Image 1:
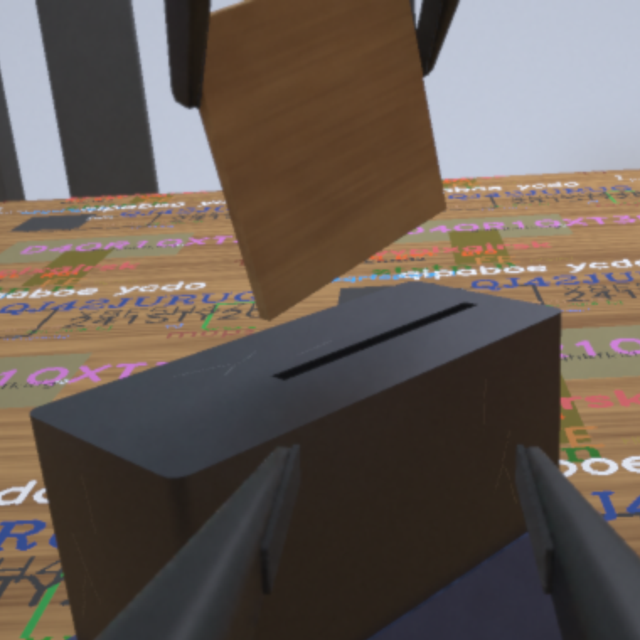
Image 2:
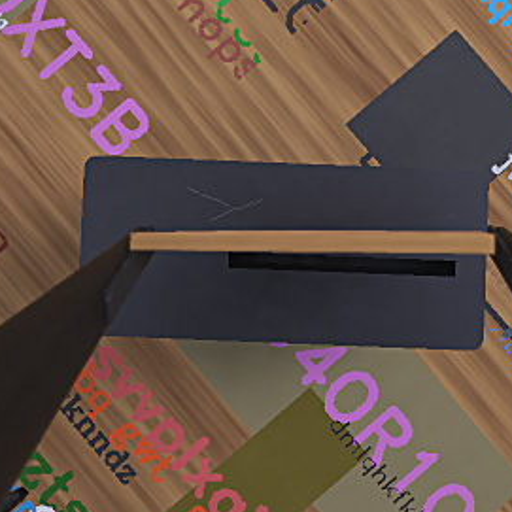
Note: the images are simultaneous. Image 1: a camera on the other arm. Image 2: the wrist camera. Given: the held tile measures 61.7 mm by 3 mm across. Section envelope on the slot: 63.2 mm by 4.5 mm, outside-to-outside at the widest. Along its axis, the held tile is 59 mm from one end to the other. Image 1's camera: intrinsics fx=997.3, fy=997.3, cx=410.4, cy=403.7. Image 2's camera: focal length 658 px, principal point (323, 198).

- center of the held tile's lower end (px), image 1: (361, 259)
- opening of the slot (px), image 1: (383, 337)
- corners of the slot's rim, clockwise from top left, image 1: (270, 376), (464, 301), (478, 304), (284, 380)
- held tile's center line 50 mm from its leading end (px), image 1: (308, 32)
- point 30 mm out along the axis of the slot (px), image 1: (375, 204)
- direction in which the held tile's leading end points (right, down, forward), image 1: [0.19, 0.85, 0.50]
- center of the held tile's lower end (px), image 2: (355, 236)
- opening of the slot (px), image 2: (342, 264)
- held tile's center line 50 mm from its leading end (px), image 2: (313, 241)
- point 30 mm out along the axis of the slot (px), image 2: (345, 274)
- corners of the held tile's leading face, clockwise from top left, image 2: (239, 230), (480, 231), (480, 243), (239, 241)
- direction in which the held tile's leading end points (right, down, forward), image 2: [0.20, 0.04, 0.98]
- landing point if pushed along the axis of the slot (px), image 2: (352, 234)
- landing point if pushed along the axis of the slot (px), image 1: (365, 327)

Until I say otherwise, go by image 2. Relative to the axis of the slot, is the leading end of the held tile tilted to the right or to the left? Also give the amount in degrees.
right, 11 degrees

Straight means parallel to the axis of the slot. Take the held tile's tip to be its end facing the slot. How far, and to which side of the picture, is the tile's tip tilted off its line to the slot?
11° to the right

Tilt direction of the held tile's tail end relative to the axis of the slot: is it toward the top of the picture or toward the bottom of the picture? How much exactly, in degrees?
up, 1 degree

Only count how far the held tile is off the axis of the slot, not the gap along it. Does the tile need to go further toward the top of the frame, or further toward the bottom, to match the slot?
Further toward the bottom

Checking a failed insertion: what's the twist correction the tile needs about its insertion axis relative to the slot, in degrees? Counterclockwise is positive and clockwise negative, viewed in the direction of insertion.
-2°

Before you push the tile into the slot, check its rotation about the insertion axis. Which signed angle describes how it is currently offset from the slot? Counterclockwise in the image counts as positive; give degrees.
+2°

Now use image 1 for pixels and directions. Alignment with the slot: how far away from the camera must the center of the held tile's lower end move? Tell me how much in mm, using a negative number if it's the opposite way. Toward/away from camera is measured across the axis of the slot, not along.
-8

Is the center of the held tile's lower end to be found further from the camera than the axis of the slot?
yes

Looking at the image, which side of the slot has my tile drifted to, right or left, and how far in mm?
Left, 4 mm

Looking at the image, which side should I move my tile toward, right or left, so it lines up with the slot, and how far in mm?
Right, 4 mm
